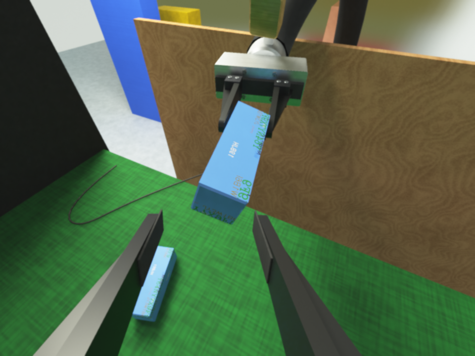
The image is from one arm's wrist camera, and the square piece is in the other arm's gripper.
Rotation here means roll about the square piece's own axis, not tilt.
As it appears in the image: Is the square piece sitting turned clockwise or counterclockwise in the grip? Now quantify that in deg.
clockwise, 19°
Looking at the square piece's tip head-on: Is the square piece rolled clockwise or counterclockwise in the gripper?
clockwise
